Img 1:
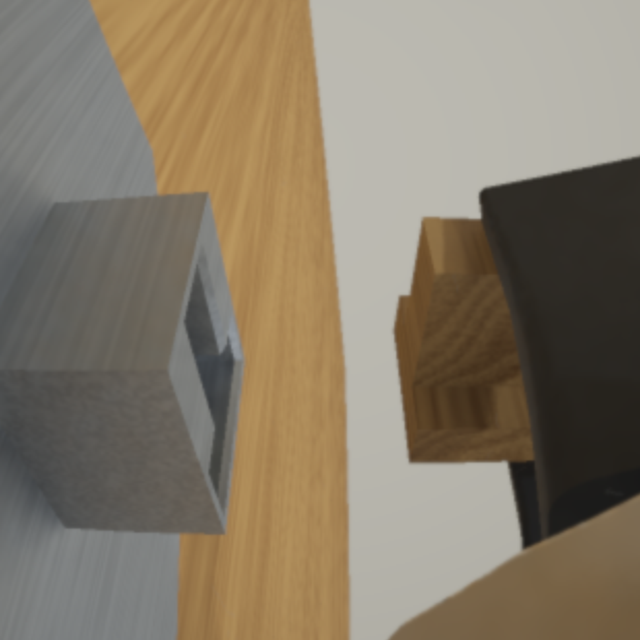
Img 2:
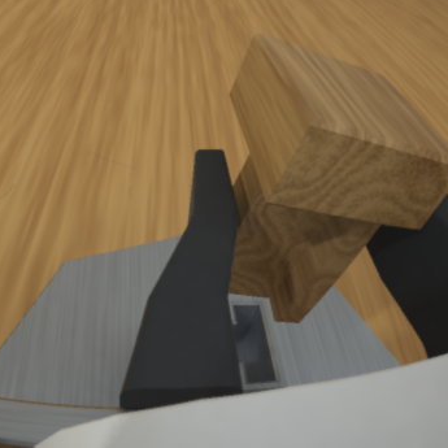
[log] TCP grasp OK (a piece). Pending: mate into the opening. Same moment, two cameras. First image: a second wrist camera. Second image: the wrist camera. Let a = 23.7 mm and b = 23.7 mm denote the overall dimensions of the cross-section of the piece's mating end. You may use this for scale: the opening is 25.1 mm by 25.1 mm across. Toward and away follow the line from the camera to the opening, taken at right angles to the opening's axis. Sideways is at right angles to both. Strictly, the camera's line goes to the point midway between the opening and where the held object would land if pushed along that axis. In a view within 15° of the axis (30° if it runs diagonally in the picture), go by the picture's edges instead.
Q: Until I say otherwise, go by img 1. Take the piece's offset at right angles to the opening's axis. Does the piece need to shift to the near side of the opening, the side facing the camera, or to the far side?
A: near
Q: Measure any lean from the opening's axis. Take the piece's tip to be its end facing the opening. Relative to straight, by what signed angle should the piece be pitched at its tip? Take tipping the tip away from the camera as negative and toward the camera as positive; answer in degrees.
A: -6.3°
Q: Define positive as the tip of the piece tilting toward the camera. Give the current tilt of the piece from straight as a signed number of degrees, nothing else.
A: 6.3
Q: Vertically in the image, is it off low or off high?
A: High
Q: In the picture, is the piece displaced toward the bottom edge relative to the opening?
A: No
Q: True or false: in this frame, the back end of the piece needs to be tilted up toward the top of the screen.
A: True
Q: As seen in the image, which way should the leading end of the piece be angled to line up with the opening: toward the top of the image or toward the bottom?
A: bottom
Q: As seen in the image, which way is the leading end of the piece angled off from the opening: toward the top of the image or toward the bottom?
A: top
